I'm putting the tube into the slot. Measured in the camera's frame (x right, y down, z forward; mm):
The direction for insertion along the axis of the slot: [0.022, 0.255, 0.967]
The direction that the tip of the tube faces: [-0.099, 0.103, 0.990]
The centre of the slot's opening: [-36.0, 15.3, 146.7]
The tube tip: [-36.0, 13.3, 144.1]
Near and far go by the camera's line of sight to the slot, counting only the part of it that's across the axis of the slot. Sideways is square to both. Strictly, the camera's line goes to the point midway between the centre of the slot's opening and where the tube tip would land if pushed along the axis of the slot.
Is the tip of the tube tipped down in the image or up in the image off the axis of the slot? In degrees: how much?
up, 4 degrees
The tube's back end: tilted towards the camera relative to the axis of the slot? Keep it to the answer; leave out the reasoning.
yes
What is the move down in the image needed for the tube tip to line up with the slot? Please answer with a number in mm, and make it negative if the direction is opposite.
1
